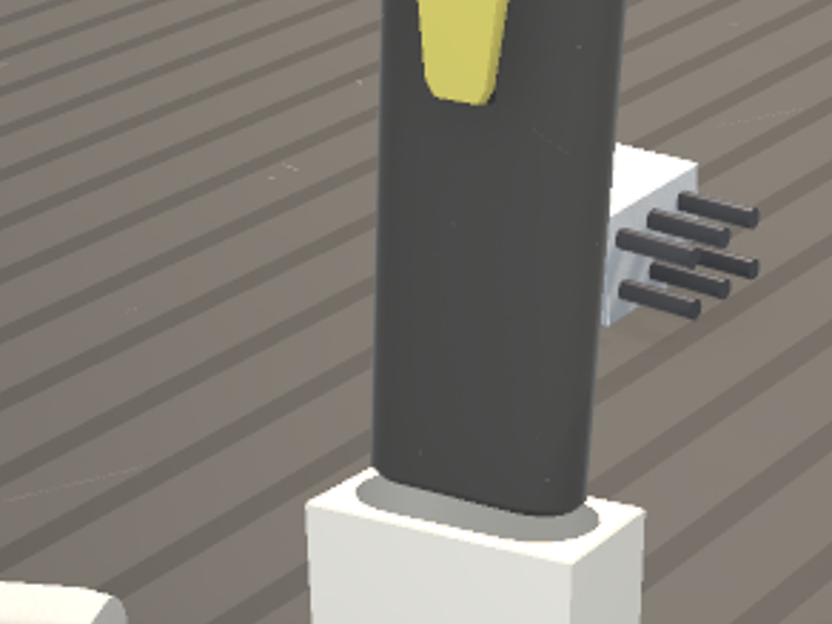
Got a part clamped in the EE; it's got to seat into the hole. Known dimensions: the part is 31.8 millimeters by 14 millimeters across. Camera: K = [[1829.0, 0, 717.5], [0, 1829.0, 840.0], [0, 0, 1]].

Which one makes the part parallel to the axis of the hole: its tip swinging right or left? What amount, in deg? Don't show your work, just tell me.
Right, 3.1°
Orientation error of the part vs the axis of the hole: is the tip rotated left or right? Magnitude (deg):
Left, 3.1°
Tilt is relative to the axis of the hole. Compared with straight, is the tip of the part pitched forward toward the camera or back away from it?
The tip is pitched forward toward the camera.
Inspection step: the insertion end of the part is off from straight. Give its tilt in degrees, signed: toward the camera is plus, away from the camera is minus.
2.5°
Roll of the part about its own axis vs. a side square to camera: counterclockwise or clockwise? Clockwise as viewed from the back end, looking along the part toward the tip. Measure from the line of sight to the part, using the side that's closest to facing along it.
Clockwise
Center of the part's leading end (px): (477, 488)
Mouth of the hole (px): (477, 504)
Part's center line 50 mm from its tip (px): (497, 101)
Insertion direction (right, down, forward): [-0.06, 0.85, 0.52]
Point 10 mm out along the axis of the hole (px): (476, 434)
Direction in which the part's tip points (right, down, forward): [-0.11, 0.88, 0.47]
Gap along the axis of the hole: 2.3 mm
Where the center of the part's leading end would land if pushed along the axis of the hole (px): (477, 504)
